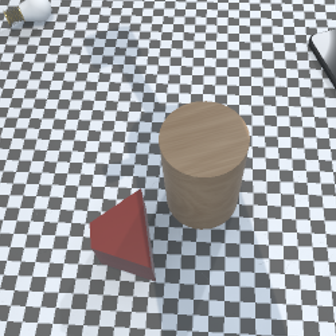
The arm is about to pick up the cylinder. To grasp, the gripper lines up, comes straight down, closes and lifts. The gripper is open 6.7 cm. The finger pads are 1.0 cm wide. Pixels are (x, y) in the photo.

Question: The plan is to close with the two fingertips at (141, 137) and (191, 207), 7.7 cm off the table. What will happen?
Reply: It slips out as the fingers close.
